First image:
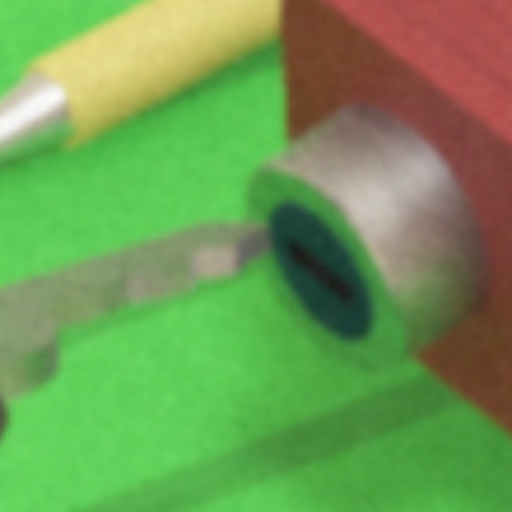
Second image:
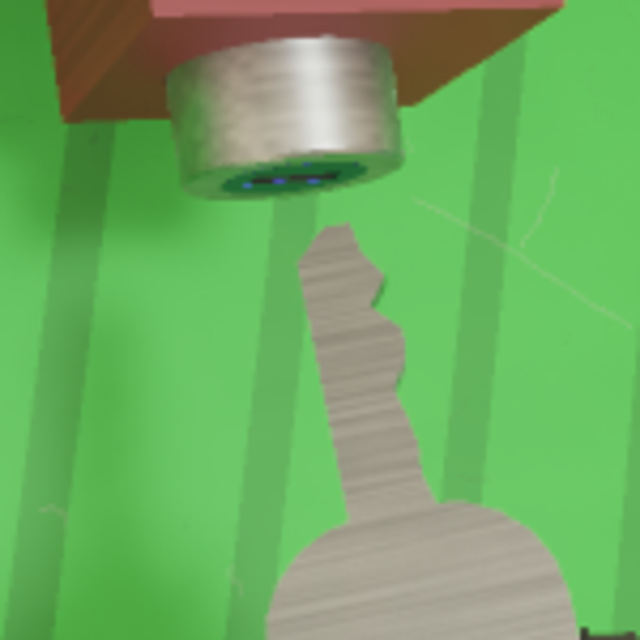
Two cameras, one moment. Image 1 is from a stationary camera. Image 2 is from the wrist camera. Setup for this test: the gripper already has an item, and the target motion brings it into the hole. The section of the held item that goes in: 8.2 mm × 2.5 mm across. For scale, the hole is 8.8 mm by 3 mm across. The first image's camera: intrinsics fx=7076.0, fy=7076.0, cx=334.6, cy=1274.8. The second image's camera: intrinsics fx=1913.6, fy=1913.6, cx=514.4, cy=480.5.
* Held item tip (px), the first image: [259, 236]
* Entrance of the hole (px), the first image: [320, 271]
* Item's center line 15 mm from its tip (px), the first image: [126, 279]
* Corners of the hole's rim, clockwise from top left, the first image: [287, 233], [353, 286], [354, 309], [288, 257]
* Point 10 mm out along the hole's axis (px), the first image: [235, 328]
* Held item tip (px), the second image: [337, 230]
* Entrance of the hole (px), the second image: [294, 178]
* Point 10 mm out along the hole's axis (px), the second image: [309, 281]
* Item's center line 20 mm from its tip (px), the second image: [379, 434]
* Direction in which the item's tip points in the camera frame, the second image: [-0.21, -0.93, 0.29]
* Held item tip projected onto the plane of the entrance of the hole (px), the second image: [326, 156]
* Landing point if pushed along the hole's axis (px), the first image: [317, 197]

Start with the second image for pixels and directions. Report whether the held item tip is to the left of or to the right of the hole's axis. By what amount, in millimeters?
3.2 mm right

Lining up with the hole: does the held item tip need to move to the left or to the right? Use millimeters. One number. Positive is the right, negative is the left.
-3.2

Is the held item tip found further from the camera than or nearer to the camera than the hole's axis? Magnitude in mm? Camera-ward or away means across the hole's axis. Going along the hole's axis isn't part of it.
8.7 mm nearer

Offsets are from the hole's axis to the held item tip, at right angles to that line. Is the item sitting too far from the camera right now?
No

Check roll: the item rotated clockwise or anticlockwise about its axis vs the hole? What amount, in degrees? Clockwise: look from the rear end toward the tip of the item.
21.9° anticlockwise

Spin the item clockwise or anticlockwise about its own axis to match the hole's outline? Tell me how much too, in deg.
21.9° clockwise

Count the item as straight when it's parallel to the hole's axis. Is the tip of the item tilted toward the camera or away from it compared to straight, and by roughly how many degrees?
Away from the camera, 16.8°

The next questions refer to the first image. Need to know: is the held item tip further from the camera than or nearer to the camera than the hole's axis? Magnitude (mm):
7.4 mm nearer

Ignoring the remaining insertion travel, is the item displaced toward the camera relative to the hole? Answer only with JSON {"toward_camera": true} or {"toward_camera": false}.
{"toward_camera": true}
